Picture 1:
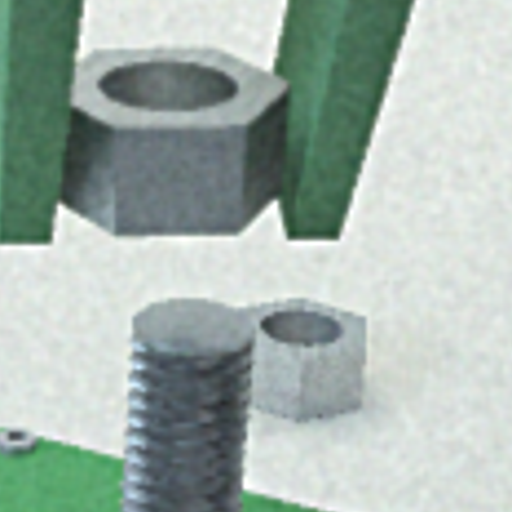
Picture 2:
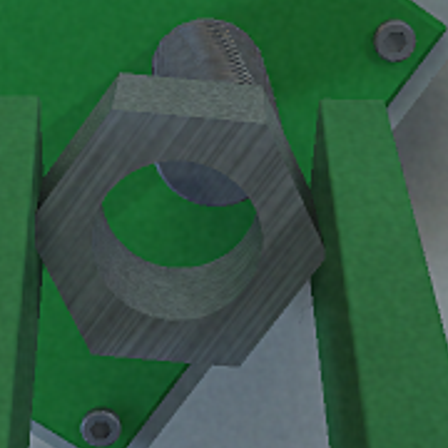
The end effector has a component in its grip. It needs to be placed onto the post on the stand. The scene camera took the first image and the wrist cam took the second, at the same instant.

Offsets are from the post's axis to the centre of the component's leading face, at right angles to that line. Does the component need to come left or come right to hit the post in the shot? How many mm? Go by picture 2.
Right, 4.7 mm
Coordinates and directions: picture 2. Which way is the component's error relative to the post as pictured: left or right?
Left
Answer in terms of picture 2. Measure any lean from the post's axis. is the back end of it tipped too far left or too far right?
left
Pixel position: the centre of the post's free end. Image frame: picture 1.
(193, 322)
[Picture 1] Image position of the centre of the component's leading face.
(165, 193)
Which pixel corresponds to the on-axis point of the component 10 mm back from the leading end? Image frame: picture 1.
(167, 114)
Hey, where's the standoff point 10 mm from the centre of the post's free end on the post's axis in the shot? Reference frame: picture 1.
(198, 248)
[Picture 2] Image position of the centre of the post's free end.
(217, 145)
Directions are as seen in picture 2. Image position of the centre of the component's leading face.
(179, 195)
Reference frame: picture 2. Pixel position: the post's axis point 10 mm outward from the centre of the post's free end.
(221, 172)
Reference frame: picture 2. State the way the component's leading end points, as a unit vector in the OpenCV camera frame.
[-0.01, -0.29, 0.96]
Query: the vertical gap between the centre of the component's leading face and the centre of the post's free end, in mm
17.3
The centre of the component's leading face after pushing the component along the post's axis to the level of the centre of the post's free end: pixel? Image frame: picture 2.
(177, 146)
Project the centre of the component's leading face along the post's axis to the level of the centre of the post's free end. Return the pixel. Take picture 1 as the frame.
(157, 324)
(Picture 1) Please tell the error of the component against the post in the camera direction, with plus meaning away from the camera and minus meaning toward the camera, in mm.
-1.2 mm
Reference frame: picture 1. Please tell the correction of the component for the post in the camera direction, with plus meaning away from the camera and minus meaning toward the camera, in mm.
+1.2 mm
